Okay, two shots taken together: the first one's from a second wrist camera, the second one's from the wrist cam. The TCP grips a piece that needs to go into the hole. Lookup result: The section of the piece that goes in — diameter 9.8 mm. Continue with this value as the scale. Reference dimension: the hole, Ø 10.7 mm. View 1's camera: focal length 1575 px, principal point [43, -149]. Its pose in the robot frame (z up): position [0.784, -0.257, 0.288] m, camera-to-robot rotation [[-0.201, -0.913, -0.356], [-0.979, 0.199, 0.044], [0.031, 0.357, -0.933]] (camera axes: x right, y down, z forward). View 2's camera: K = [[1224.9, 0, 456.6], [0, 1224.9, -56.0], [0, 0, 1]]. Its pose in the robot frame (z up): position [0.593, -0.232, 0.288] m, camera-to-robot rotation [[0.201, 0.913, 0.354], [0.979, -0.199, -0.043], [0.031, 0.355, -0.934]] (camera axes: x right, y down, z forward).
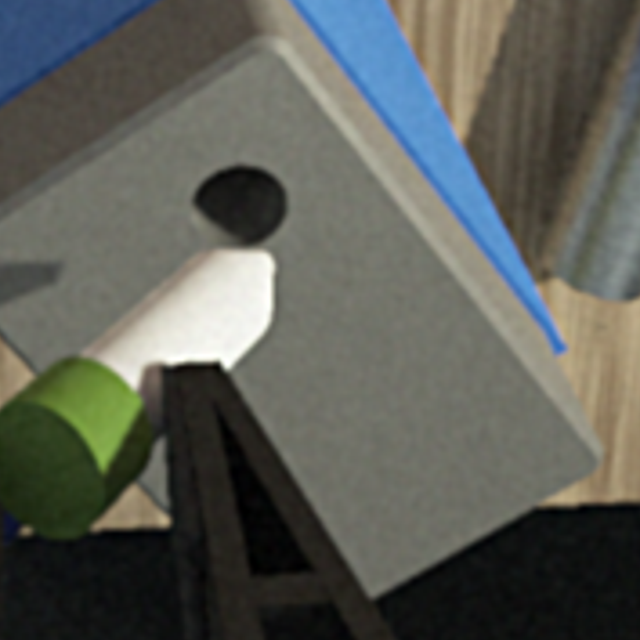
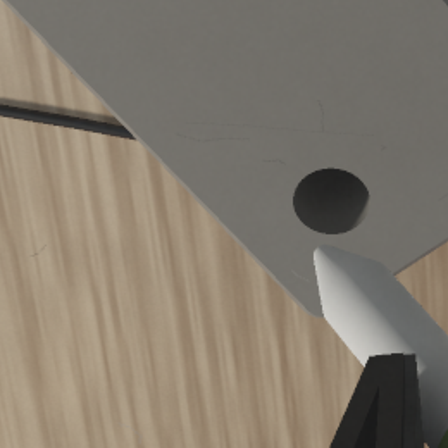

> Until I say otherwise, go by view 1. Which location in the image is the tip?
[261, 262]
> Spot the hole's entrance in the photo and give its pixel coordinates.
[239, 207]
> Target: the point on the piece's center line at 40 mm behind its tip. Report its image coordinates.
[60, 452]
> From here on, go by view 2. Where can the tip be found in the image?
[321, 252]
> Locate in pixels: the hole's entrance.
[331, 201]
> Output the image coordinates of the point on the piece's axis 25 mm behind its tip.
[428, 378]
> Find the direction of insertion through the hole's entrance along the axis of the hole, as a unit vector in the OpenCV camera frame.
[-0.03, -0.36, 0.93]
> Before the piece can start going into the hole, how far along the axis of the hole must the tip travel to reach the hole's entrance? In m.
0.011 m
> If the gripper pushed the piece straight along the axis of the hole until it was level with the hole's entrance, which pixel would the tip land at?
[327, 205]
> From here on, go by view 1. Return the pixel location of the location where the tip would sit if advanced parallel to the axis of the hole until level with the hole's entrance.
[245, 202]
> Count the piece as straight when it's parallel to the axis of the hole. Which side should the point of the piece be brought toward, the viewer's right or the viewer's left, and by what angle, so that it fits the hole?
The viewer's left, 30.0°
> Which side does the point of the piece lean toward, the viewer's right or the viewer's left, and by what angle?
The viewer's right, 30.0°
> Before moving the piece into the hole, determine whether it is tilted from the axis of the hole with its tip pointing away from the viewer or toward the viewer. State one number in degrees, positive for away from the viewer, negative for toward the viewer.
18.5
